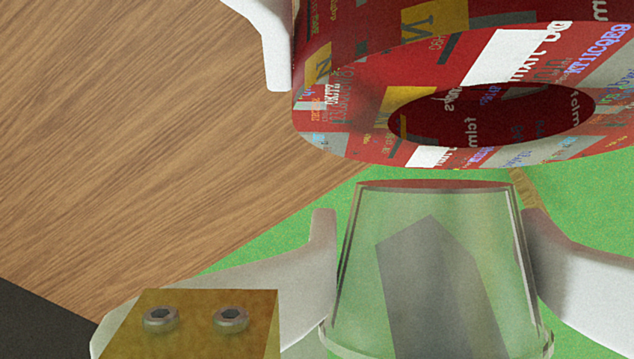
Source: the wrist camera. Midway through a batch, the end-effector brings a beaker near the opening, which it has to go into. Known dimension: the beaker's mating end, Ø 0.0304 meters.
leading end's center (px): (432, 183)
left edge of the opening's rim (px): (388, 127)

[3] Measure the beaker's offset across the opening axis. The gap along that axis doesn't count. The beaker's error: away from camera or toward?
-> Toward the camera.

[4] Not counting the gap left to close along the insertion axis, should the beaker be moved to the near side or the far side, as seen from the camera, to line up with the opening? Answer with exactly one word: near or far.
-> far

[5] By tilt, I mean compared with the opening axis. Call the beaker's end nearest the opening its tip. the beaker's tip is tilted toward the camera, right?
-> yes
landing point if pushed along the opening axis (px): (430, 117)

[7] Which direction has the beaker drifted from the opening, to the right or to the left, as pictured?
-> It has drifted to the left.
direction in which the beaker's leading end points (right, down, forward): [0.00, -1.00, -0.05]
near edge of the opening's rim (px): (490, 82)

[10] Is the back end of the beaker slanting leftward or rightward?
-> It slants leftward.
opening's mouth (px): (486, 120)
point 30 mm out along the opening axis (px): (495, 267)
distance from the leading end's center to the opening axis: 11.9 mm
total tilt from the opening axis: 16 deg
